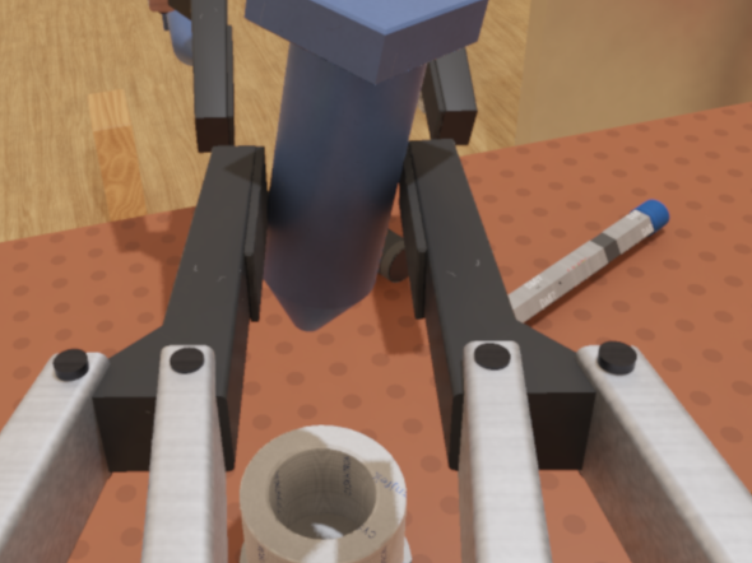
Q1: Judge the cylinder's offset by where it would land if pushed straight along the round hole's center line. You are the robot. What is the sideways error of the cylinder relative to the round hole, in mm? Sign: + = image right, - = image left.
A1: -2 mm
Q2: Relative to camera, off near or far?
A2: Far
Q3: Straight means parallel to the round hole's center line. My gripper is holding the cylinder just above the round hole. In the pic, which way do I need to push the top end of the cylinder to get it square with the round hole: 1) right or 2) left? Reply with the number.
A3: 2
